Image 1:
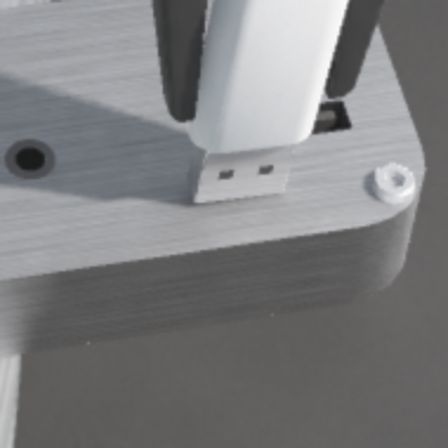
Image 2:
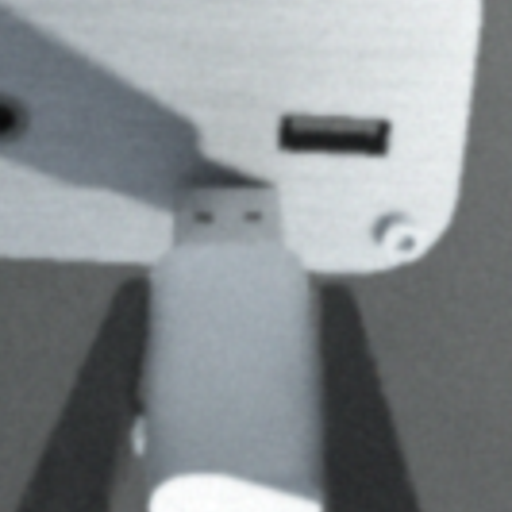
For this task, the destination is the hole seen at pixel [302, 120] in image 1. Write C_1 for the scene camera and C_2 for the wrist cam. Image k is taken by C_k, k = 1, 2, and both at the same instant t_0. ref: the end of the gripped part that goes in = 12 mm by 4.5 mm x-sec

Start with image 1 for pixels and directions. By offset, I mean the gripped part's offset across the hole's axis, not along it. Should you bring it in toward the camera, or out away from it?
Out away from it

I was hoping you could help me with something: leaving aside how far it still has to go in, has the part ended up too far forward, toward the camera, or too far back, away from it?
forward

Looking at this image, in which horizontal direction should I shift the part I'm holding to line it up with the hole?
To the right.

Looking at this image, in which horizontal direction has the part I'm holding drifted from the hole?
To the left.

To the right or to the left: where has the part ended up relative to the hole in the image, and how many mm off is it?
To the left, 7.4 mm

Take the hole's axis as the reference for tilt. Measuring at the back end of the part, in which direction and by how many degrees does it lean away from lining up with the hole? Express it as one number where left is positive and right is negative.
-4°

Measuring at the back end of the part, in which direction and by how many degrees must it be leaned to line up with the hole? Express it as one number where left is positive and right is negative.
+4°

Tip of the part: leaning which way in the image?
Left
